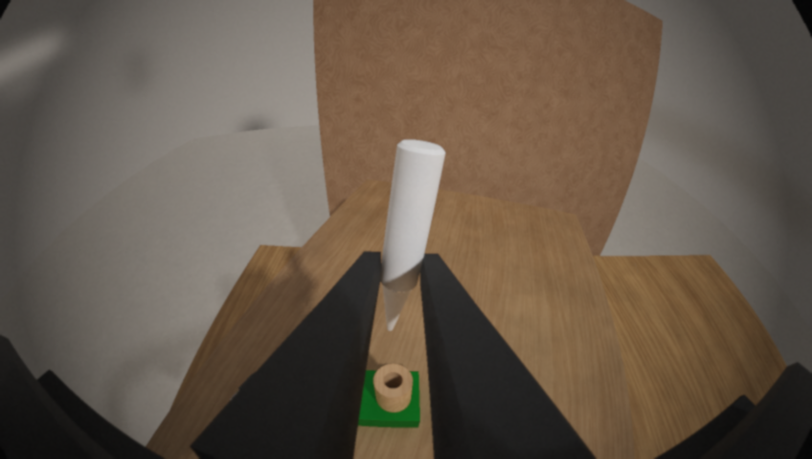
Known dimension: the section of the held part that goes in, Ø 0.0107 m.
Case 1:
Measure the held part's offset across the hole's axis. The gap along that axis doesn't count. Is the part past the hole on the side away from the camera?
No
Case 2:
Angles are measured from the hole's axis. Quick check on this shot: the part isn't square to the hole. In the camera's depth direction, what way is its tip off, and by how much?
Toward the camera, 5.5°
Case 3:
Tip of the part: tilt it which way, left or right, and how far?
7.7° to the right
